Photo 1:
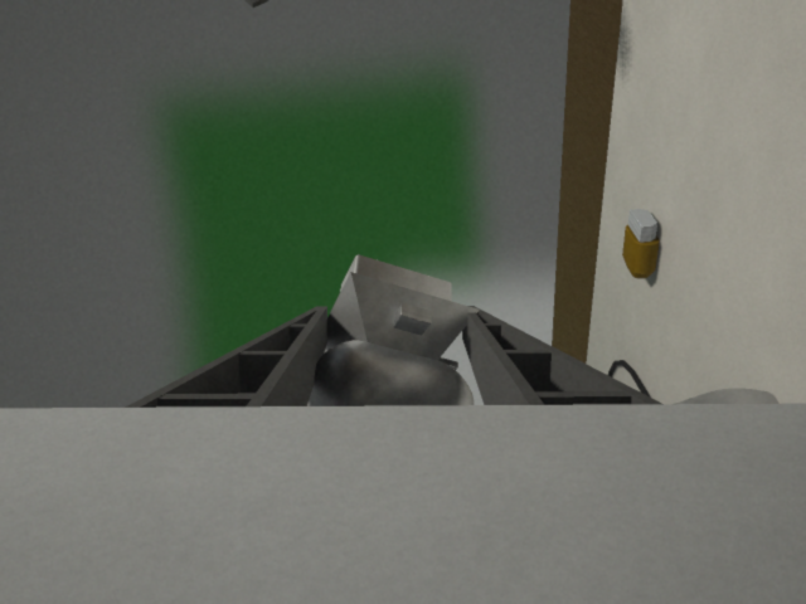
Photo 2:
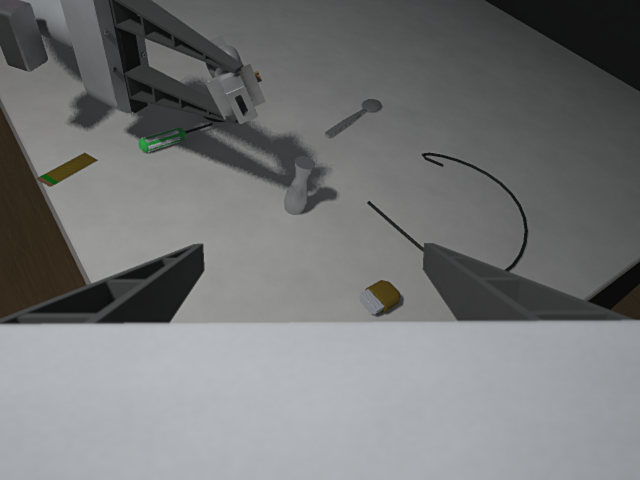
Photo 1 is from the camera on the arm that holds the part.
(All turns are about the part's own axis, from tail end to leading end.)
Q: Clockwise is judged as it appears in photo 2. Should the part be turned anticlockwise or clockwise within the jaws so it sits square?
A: clockwise
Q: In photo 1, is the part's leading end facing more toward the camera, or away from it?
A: away
